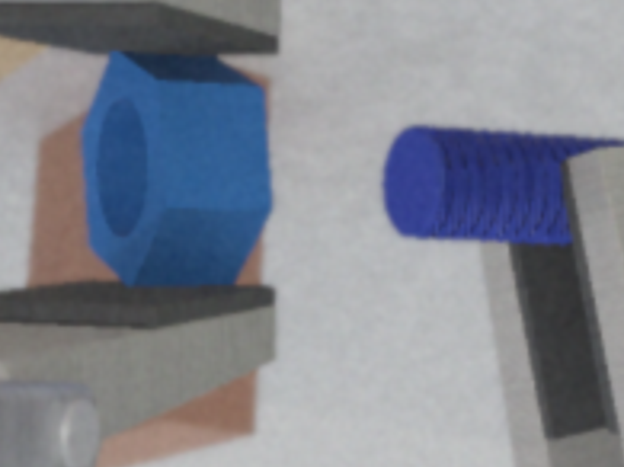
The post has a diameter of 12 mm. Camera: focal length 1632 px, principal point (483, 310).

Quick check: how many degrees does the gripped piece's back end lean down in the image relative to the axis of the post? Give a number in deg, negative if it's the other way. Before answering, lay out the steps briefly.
Leading end at (225, 170)
10 mm back along its center line: (123, 167)
If it were straight, that would be at (123, 165)
The difference has a component of 2.0 px down in the image
At about 11.16 px/mm, that's 2.0 / 11.16 = 0.2 mm
Its back end leans asin(0.2 / 10) = 1° that way, so its leading end points up in the image
Answer: +1
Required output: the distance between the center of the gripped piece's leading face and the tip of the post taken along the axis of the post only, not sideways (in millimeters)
21.0 mm
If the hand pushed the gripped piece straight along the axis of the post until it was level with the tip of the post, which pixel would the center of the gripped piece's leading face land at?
(419, 179)
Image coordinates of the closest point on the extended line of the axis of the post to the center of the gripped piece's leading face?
(216, 173)
